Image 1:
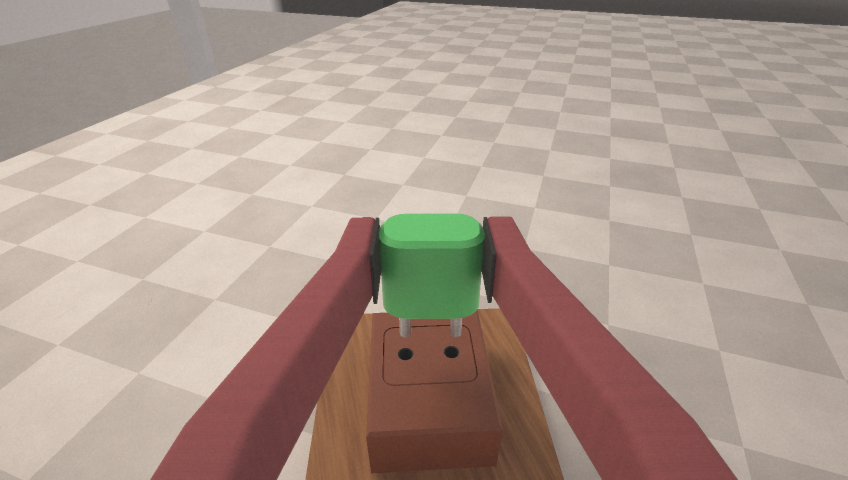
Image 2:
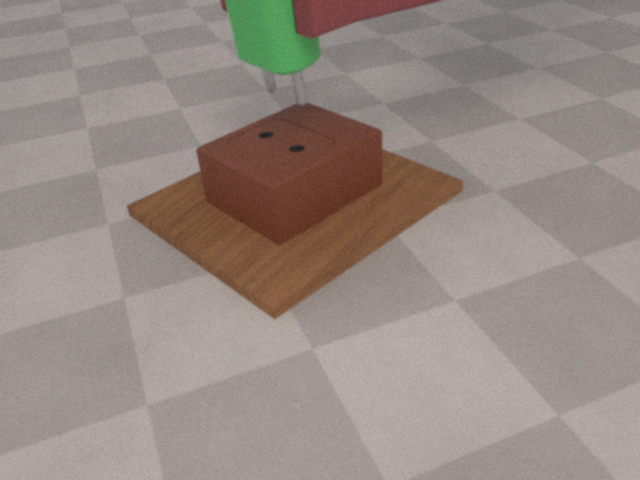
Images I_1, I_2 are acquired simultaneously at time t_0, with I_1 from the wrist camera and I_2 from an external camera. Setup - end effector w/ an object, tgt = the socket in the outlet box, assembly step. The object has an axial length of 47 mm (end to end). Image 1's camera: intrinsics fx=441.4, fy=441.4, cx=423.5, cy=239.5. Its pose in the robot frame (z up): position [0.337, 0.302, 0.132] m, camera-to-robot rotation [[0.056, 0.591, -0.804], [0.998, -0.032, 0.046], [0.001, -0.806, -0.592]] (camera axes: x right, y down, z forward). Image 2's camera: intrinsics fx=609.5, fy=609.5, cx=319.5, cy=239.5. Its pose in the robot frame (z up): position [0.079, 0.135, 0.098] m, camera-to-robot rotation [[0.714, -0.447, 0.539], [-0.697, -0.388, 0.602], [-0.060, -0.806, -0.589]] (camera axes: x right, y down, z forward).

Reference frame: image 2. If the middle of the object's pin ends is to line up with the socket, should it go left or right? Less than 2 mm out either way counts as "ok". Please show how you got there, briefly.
Lower end at (286, 96), socket at (281, 141)
Gap along the axis ≈ 17.4 mm
Pushed straight in, it lands at (290, 136)
Its miss has a component of 9.7 px right
Scale that way ≈ 2.46 px/mm
Offset = 9.7 / 2.46 = 3.9 mm
Answer: left
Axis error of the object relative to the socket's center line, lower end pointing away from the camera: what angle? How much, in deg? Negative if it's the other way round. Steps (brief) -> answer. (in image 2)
Lower end at (286, 96)
30 mm back along its center line: (272, 21)
If it were straight, that would be at (278, 18)
The difference has a component of 1.4 px closer to the camera
At about 0.81 px/mm, that's 1.4 / 0.81 = 1.7 mm
Its tail end leans asin(1.7 / 30) = 3° that way, so its lower end points farther from the camera
Answer: 3
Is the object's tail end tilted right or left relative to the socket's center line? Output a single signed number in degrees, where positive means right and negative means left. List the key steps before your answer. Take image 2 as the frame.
Lower end at (286, 96)
30 mm back along its center line: (272, 21)
If it were straight, that would be at (278, 18)
The difference has a component of 6.6 px left
At about 2.76 px/mm, that's 6.6 / 2.76 = 2.4 mm
Its tail end leans asin(2.4 / 30) = 5° that way, so its lower end points right
Answer: -5
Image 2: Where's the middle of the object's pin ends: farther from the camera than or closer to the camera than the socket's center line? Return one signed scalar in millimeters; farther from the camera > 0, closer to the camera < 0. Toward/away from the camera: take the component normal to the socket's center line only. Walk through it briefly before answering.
Image 2: lower end at (286, 96), socket at (281, 141)
Image 1: lower end at (430, 334), socket at (428, 353)
Let g be the gap along the axis, d the offset away from image 2's camera, and s the offset to the right in image 2
s ≈ 4.0 mm
In image 2 it looks 17.1 mm out along the axis: 0.89 g + 0.45 d = 17.1
In image 1 it looks 0.7 mm across the axis (right is positive): 0.82 d - 0.57 s = 0.7
Solving: g = 17.4 mm, d = 3.6 mm
Answer: 3.6
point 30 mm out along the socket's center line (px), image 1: (429, 300)
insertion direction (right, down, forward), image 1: [0.00, 0.81, 0.59]
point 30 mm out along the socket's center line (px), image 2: (273, 69)
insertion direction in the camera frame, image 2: [0.06, 0.81, 0.59]
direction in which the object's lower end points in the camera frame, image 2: [0.13, 0.76, 0.64]
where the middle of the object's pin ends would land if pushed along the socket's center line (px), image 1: (430, 363)
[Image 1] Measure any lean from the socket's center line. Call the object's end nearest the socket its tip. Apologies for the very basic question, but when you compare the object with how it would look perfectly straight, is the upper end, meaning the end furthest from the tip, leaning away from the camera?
Yes
